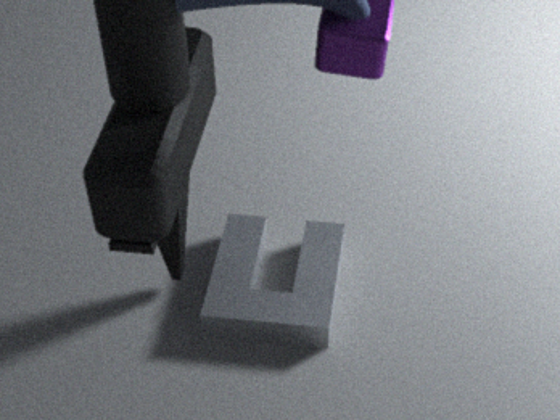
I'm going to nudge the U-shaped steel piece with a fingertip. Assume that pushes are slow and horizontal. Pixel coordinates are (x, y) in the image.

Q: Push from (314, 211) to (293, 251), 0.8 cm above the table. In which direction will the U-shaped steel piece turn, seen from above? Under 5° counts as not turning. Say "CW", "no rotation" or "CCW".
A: no rotation
